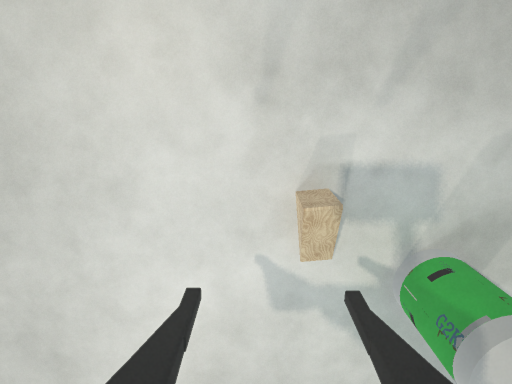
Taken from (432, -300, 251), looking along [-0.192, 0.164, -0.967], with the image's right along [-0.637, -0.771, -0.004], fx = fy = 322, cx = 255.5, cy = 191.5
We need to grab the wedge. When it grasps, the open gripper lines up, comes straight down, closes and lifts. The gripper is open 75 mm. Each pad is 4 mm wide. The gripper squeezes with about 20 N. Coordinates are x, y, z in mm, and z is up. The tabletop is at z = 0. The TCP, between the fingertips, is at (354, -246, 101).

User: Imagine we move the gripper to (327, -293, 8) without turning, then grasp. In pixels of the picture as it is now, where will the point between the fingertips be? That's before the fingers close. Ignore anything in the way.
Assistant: (334, 219)

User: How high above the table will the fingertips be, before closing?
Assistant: 8 mm

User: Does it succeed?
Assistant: Yes
